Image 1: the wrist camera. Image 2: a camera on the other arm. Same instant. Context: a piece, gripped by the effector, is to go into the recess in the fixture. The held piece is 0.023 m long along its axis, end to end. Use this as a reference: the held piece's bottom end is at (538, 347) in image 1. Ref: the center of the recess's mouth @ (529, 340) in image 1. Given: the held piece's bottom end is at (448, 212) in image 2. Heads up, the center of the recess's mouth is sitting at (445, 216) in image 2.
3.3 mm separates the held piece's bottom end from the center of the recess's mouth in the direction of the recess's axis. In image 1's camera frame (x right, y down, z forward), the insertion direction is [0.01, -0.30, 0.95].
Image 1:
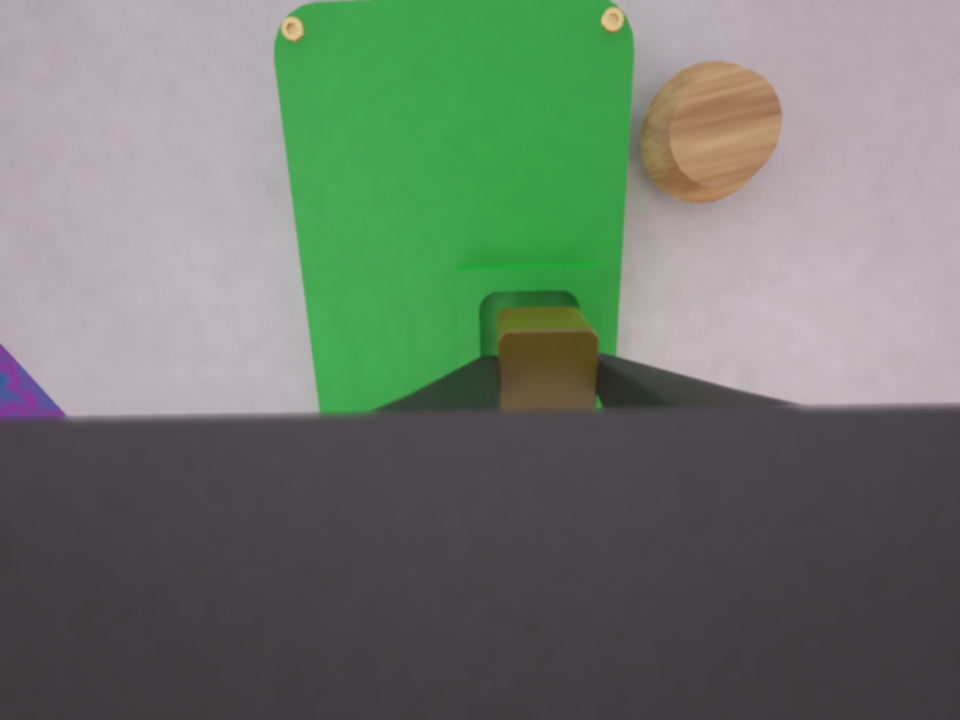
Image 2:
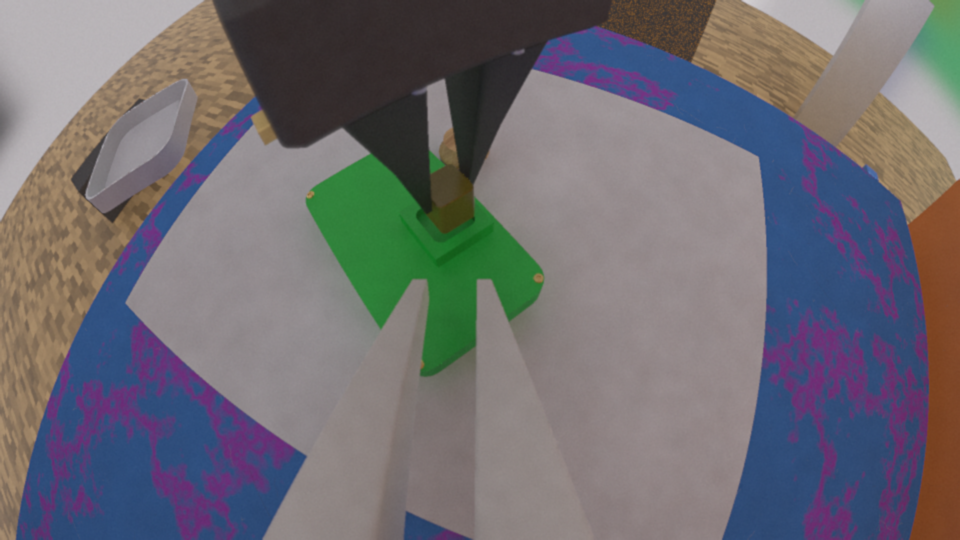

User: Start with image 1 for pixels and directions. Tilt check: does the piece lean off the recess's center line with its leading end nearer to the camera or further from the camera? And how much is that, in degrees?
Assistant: 0.0°

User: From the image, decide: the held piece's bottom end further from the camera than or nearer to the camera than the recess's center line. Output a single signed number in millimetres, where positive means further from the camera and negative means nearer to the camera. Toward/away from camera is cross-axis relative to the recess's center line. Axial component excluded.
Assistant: 1.4

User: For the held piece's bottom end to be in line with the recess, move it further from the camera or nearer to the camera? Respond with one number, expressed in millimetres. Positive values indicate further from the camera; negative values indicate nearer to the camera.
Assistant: -1.4
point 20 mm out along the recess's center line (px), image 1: (536, 365)
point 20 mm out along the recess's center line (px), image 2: (441, 192)
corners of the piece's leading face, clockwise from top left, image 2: (422, 209), (453, 191), (475, 215), (443, 234)
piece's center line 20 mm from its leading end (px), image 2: (446, 187)
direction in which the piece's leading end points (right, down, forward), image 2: [0.00, 0.44, 0.90]
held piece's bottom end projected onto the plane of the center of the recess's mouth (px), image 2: (449, 216)
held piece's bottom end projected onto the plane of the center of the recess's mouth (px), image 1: (537, 343)

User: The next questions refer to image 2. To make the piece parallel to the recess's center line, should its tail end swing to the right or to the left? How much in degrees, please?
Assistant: 0.0°

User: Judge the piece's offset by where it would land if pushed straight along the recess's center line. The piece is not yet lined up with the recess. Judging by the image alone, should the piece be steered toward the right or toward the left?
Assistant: Toward the left
